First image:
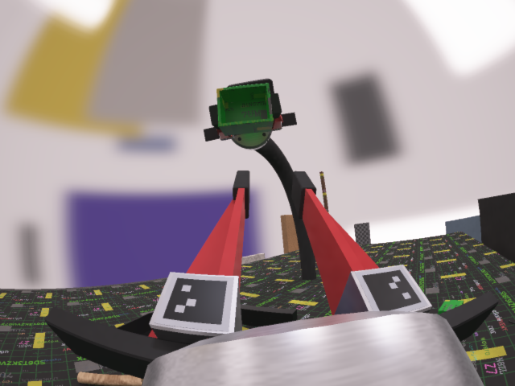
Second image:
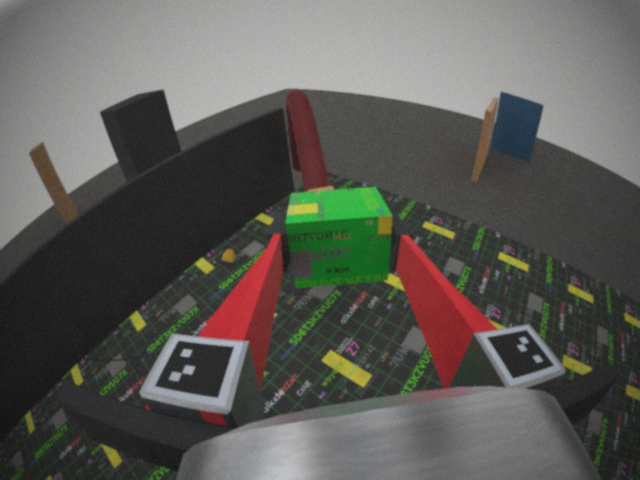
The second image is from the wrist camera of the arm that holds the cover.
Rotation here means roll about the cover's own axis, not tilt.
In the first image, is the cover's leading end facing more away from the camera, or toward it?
toward
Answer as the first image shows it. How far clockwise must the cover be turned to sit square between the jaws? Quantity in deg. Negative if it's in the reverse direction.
-5
